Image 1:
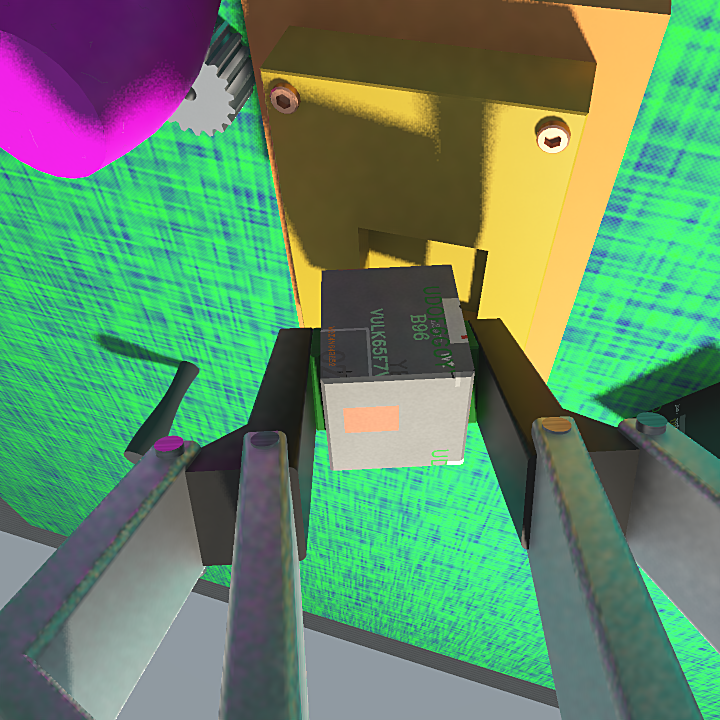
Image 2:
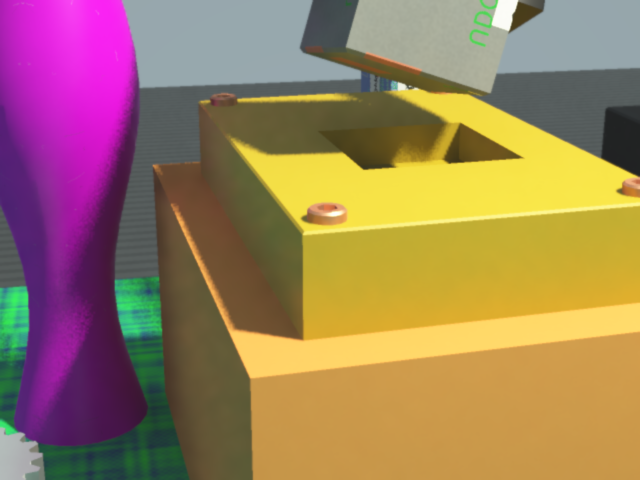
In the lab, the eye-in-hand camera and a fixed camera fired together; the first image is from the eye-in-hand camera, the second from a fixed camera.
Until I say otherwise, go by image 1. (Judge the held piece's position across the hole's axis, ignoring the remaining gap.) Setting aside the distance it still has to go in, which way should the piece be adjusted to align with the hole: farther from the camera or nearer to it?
Farther
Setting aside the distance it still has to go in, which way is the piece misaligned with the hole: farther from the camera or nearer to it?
Nearer
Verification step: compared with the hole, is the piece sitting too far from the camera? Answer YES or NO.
NO
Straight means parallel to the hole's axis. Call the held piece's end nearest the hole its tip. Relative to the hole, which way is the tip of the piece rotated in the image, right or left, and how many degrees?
Left, 16.6 degrees
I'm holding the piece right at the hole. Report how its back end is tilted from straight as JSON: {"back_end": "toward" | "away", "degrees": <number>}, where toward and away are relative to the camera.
{"back_end": "toward", "degrees": 13.1}
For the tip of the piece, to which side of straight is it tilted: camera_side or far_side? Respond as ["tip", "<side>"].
["tip", "far_side"]
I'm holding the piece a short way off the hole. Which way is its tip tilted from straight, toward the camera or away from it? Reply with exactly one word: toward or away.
away
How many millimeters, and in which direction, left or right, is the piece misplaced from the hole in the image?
5.7 mm, left
